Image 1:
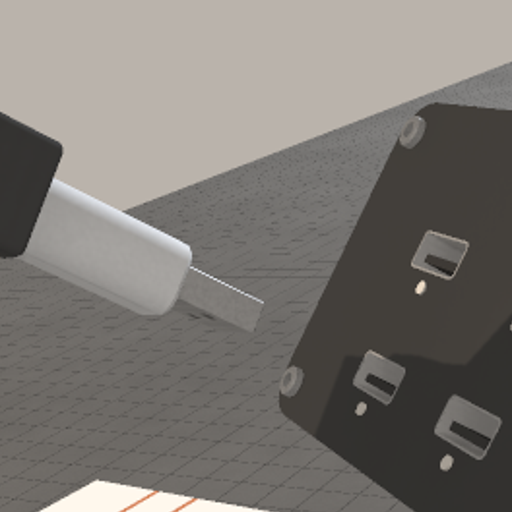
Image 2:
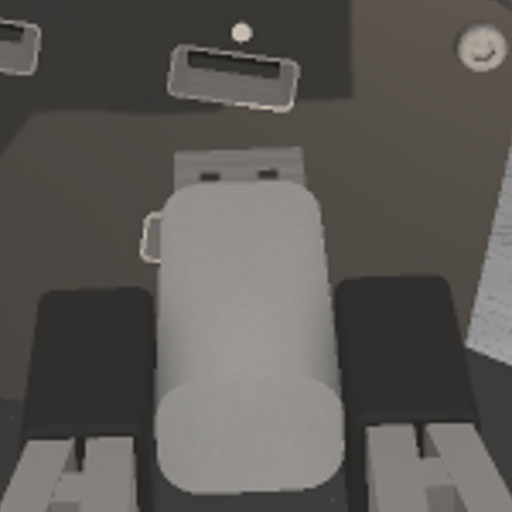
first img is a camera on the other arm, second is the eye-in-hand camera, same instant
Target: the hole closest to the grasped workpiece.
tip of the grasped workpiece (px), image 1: (242, 318)
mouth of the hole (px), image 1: (378, 376)
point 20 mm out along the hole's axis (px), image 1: (265, 322)
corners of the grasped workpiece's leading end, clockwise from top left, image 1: (230, 303), (266, 303), (254, 334), (219, 332)
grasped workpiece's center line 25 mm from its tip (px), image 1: (78, 239)
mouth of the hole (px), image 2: (233, 78)
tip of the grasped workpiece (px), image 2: (238, 170)
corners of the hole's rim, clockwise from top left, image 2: (177, 47), (296, 64), (288, 109), (169, 92)
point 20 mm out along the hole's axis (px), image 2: (236, 162)
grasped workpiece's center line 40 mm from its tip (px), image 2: (248, 400)
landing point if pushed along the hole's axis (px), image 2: (234, 71)
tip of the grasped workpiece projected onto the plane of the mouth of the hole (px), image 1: (375, 382)

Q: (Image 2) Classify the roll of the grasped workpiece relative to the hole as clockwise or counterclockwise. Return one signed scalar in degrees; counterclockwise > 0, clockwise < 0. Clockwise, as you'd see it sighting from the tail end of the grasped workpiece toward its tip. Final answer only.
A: 11

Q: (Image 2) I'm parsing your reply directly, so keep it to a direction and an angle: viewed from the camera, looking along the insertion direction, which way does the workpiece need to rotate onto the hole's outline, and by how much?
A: clockwise 11°

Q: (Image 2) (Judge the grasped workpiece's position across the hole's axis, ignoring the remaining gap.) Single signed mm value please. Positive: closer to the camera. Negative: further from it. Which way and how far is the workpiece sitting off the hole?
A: 0.8

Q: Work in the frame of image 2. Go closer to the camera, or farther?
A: Farther.

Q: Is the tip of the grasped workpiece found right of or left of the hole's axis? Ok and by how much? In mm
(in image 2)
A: right, 0.2 mm

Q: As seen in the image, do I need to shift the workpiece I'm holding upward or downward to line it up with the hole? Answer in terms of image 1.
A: upward

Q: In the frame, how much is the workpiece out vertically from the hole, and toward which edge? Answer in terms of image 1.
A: 0.9 mm, toward the bottom edge
